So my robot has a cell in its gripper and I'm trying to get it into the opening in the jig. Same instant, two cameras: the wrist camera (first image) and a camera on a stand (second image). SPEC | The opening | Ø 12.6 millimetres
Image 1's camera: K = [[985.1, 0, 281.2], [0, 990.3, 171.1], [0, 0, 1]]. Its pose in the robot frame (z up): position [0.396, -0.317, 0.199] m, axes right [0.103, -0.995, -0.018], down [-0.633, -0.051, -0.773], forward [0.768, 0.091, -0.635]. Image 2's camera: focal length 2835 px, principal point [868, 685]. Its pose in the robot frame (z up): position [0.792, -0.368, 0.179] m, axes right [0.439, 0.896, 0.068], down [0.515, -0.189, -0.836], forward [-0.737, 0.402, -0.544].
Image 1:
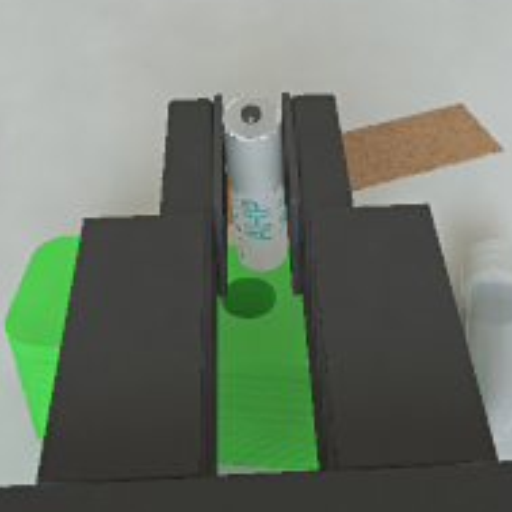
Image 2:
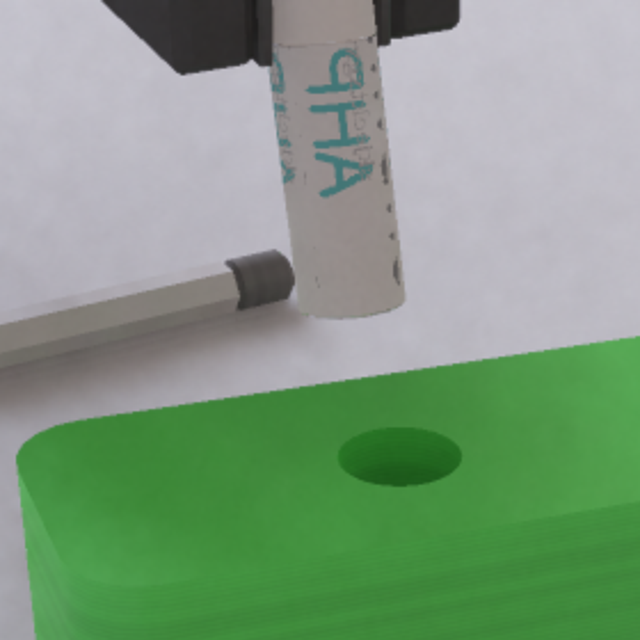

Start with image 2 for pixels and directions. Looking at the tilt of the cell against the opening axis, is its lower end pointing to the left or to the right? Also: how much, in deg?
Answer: 5 deg right
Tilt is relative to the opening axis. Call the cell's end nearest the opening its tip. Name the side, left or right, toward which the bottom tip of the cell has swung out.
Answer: right
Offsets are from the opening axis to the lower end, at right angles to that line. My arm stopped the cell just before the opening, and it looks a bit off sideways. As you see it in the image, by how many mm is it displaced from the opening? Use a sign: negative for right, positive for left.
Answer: +4 mm
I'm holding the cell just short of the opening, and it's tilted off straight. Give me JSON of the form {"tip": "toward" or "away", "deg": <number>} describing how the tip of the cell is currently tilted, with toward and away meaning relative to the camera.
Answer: {"tip": "toward", "deg": 13}
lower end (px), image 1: [262, 250]
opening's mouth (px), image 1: [248, 297]
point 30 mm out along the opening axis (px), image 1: [242, 195]
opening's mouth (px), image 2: [400, 456]
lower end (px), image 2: [352, 308]
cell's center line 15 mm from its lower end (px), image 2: [334, 155]
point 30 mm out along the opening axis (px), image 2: [393, 181]
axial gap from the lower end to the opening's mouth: 16 mm
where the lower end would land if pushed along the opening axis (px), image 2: [357, 454]
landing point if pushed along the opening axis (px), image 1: [264, 304]
